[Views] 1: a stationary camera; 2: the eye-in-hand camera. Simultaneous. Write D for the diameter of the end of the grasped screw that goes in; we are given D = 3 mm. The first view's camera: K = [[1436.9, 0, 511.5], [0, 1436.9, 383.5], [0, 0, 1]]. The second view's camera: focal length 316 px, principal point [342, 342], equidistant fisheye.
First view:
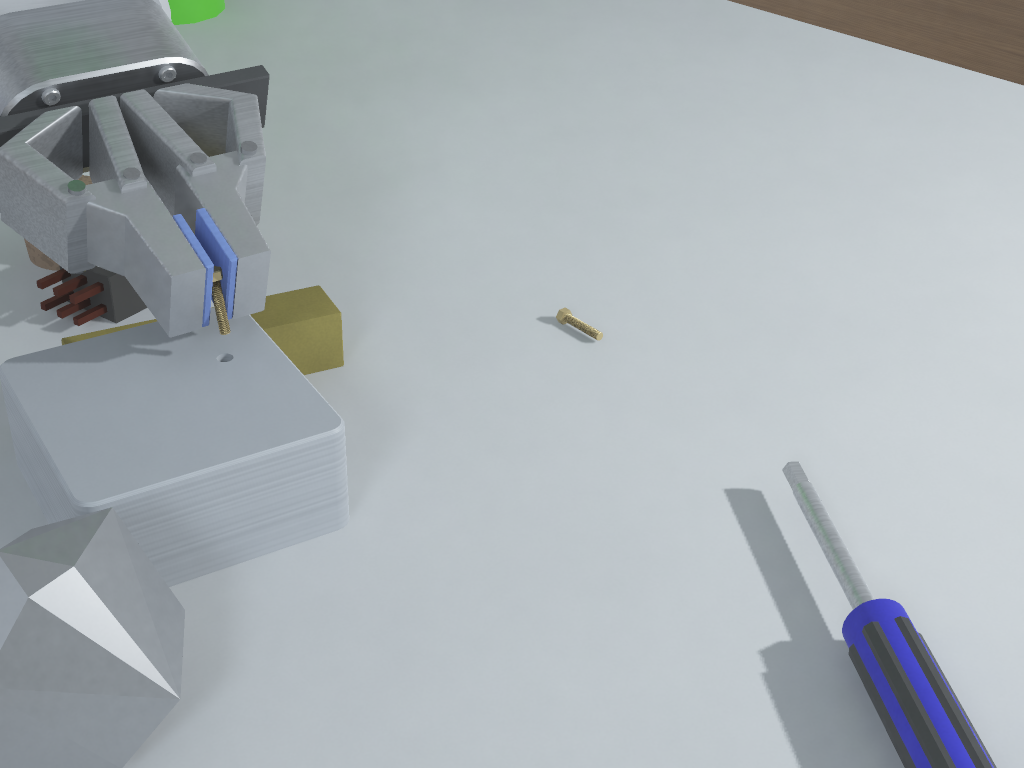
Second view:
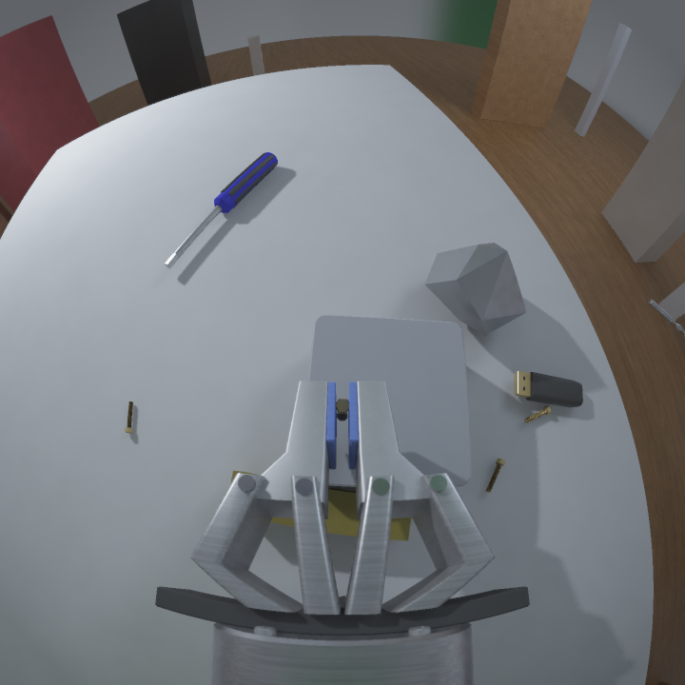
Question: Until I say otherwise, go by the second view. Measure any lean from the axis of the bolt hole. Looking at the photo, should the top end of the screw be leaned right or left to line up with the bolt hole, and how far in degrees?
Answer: Left, 3°

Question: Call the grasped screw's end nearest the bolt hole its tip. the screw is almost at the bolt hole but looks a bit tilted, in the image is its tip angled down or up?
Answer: its tip is angled up.
